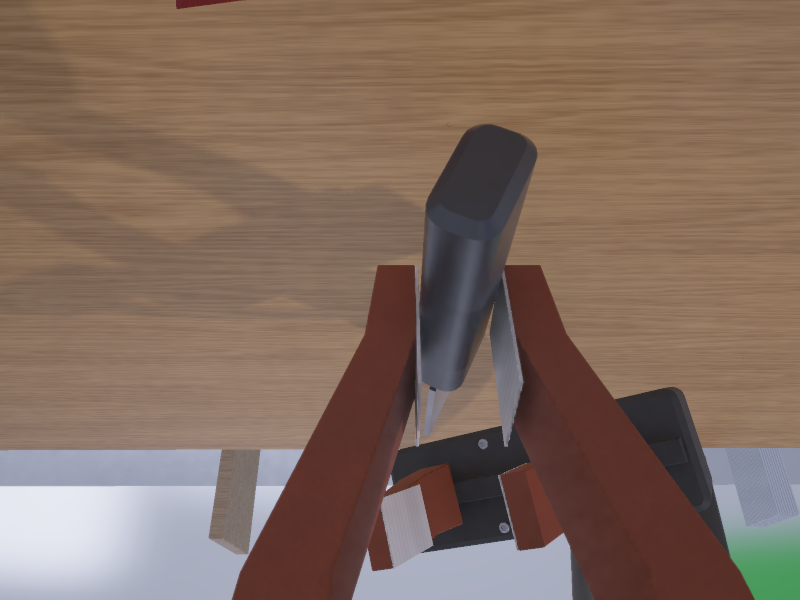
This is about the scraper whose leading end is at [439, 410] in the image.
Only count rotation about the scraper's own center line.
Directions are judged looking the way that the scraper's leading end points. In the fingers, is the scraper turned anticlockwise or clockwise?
clockwise
